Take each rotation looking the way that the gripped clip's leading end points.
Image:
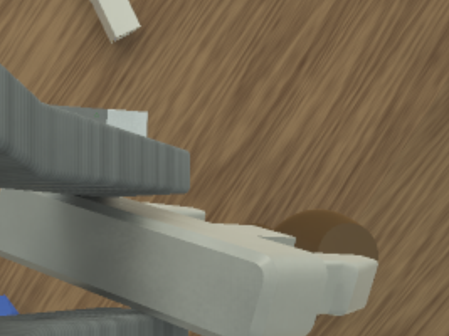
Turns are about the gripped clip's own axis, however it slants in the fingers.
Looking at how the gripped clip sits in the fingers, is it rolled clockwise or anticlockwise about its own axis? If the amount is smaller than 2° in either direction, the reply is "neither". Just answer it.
Clockwise
